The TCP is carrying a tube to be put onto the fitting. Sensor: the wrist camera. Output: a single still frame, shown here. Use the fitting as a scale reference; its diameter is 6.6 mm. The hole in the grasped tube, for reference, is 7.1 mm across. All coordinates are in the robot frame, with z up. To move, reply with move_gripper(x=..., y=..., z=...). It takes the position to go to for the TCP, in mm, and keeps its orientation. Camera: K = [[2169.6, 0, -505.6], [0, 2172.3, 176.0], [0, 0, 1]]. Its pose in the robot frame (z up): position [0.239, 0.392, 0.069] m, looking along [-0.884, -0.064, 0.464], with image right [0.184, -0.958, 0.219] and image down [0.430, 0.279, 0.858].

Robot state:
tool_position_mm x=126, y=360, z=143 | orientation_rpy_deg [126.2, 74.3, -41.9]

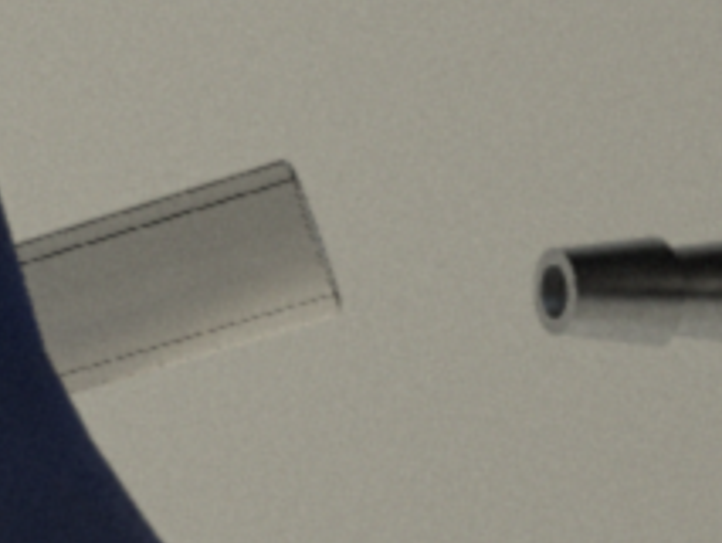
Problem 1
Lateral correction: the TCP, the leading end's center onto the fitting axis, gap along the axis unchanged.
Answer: move_gripper(x=123, y=361, z=148)
